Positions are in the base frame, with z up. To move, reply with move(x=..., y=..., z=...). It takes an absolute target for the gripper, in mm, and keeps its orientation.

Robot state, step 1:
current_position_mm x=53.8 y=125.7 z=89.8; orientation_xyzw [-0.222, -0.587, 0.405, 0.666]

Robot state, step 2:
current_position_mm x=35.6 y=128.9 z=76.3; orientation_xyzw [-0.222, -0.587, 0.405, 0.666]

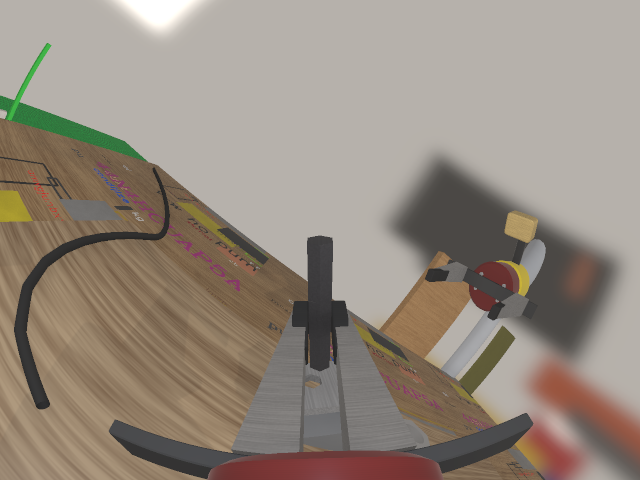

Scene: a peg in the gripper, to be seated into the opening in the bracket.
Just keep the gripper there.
move(x=35.6, y=128.9, z=76.3)
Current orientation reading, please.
[-0.222, -0.587, 0.405, 0.666]
